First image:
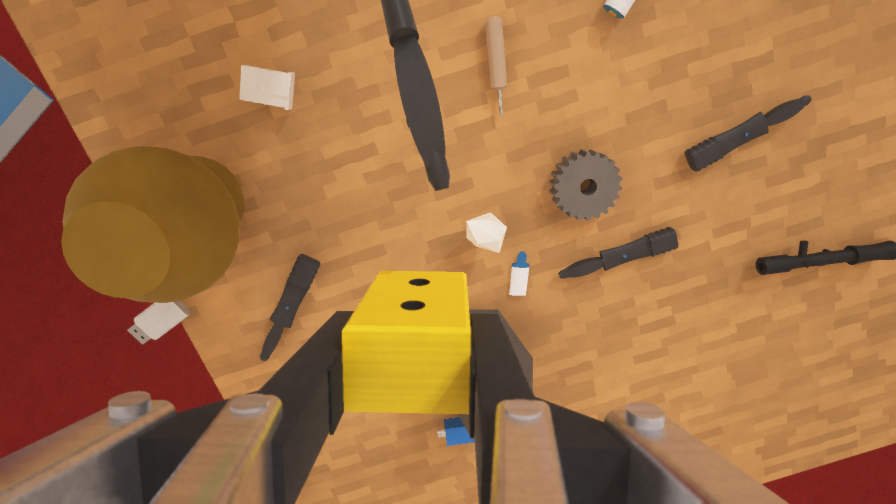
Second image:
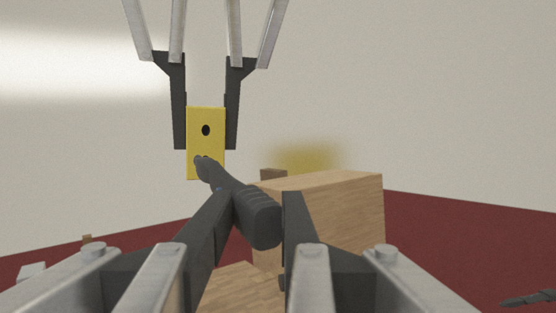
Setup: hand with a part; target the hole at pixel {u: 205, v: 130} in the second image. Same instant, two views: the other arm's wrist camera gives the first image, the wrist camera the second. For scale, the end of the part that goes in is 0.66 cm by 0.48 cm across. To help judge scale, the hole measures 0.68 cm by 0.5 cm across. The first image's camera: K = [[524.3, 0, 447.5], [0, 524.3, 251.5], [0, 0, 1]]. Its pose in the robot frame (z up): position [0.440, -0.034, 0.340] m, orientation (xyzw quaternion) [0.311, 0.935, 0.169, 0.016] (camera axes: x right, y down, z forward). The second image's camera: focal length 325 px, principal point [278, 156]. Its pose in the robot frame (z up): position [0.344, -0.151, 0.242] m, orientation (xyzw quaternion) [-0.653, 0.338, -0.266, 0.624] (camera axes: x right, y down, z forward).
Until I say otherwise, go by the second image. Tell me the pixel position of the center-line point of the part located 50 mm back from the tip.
[230, 191]
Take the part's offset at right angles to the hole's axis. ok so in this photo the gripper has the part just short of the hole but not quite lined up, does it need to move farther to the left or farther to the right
farther to the right
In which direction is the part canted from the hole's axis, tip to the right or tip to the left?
Left
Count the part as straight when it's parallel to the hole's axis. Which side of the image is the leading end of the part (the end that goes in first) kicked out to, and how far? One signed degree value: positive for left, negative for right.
15°
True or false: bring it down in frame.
False
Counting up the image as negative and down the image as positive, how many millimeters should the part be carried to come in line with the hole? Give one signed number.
-12.5 mm
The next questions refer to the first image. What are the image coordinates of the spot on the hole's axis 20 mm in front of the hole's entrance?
[413, 204]
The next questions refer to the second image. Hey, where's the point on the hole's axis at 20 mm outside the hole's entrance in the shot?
[206, 134]
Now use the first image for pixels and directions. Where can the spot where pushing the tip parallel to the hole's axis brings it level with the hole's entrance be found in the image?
[440, 288]
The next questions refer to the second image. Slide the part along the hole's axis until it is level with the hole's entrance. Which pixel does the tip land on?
[196, 151]
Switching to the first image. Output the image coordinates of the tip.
[442, 189]
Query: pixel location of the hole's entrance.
[412, 305]
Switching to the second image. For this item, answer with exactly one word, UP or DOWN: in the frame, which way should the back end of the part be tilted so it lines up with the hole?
UP
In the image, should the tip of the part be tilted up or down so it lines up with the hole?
down
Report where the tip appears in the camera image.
[196, 159]
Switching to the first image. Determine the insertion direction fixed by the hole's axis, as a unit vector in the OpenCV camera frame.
[-0.01, 0.98, 0.19]
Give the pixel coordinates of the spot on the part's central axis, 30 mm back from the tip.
[406, 47]
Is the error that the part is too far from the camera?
Yes
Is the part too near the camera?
No
